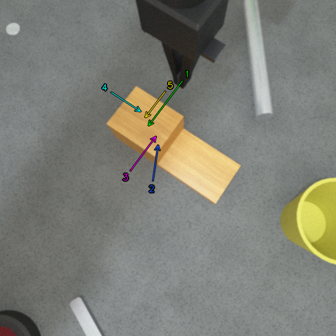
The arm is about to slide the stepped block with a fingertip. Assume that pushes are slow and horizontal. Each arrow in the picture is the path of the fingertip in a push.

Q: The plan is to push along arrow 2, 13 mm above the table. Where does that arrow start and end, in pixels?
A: From [152, 180] to [158, 145]

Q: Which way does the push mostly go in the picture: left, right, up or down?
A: up

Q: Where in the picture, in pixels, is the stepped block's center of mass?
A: [159, 136]

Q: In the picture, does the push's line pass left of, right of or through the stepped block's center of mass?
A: Through it

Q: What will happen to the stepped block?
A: It slides along with almost no turn.
